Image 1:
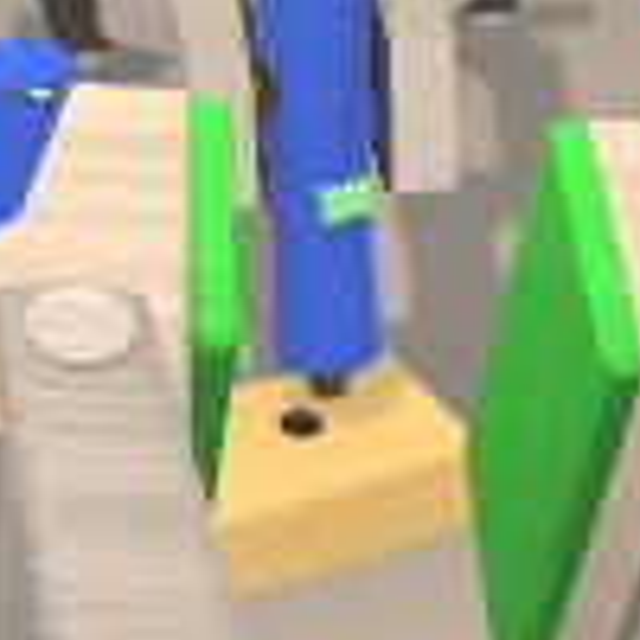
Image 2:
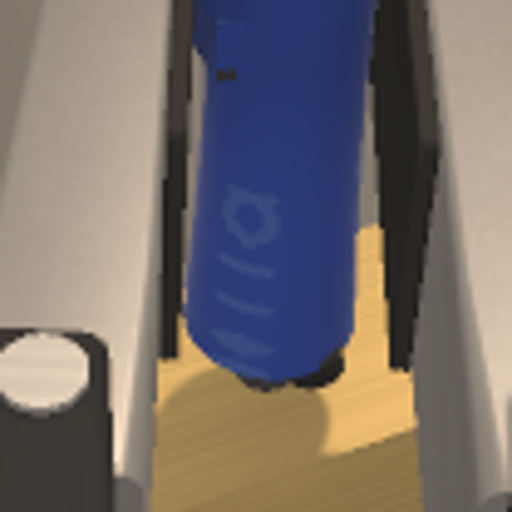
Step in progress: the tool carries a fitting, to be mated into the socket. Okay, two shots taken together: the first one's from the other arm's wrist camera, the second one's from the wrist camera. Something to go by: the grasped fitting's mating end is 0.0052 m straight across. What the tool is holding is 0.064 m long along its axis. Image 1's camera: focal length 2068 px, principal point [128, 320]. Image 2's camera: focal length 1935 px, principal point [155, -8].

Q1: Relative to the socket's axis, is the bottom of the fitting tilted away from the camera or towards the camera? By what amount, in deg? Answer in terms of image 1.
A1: 1 degree towards
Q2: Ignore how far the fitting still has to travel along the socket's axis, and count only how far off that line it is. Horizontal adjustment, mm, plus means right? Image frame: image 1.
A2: -3.2 mm
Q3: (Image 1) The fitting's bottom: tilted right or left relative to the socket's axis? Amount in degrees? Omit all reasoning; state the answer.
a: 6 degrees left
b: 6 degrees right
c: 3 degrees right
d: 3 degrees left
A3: b
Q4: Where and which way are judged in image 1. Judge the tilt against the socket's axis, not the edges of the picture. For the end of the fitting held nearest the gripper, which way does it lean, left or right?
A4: left
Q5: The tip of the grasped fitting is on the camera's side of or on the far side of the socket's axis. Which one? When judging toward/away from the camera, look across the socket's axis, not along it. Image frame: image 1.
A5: Far side
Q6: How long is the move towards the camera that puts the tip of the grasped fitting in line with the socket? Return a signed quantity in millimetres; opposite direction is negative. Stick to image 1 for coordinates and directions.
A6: 3.9
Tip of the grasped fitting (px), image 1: [329, 389]
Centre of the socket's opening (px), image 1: [300, 424]
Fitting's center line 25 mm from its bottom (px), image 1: [321, 217]
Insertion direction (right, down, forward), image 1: [-0.02, 0.83, 0.56]
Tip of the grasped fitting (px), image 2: [264, 368]
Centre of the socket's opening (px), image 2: [310, 363]
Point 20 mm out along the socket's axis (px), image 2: [300, 182]
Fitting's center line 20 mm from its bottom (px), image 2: [277, 189]
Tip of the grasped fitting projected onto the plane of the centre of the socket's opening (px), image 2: [266, 394]
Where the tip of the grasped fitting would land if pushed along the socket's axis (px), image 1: [327, 408]
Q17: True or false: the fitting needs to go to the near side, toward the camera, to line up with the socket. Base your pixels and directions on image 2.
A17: False
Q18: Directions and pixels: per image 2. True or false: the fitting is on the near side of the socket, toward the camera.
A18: True
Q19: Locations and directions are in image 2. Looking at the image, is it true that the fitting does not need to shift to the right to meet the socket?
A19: No
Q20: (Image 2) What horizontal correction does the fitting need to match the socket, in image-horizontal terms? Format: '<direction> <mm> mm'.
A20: right 3.9 mm
